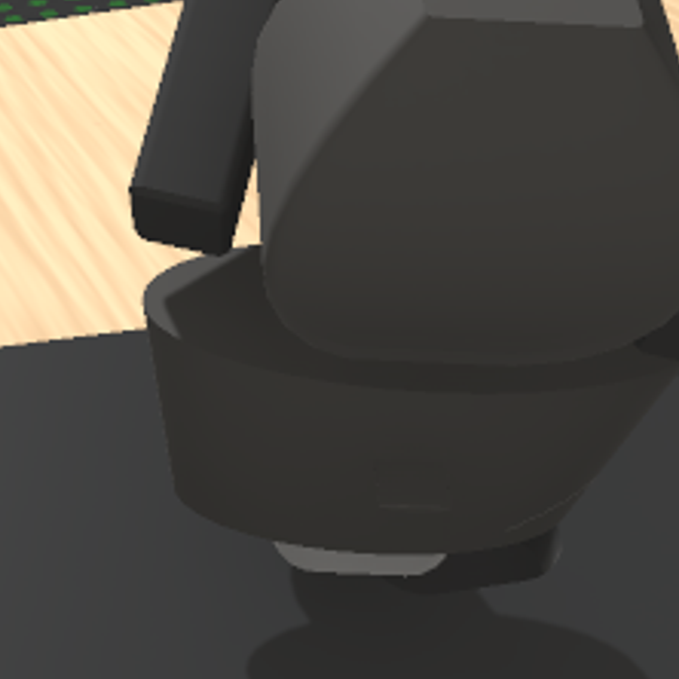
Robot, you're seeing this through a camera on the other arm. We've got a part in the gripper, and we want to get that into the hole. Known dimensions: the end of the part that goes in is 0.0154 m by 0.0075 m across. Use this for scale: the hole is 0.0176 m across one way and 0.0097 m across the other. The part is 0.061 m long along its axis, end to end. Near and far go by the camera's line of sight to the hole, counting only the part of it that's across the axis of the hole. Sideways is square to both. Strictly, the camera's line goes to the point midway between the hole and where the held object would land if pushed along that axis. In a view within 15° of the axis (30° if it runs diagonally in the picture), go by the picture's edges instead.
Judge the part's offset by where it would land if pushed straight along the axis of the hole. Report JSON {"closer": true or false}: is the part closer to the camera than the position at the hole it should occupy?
{"closer": true}

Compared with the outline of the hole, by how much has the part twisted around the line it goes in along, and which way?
Clockwise, 12°.

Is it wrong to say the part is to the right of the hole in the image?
Yes

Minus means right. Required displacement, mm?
-8.5 mm

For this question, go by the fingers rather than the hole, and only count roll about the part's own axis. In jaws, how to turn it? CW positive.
+15°

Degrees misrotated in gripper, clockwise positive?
-15°

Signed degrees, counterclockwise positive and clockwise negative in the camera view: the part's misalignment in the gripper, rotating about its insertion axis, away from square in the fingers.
15°
